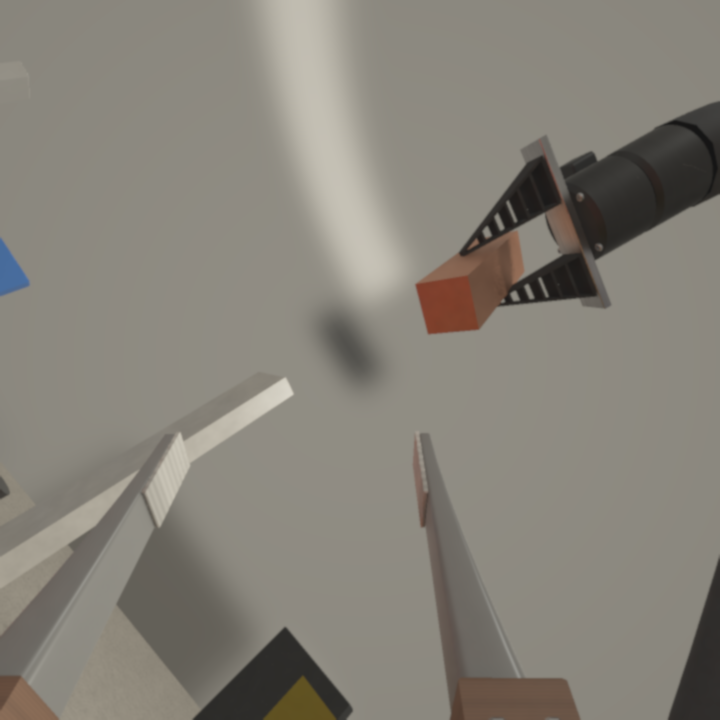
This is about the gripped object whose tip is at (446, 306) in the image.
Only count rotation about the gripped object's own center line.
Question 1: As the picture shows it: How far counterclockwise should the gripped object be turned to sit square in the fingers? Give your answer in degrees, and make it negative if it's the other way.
12

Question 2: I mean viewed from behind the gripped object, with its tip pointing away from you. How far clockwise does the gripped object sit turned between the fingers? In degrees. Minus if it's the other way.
-12

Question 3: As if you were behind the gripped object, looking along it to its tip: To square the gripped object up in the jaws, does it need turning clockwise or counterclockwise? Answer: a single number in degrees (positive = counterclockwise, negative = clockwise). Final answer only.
-12

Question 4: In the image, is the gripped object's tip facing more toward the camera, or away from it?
toward
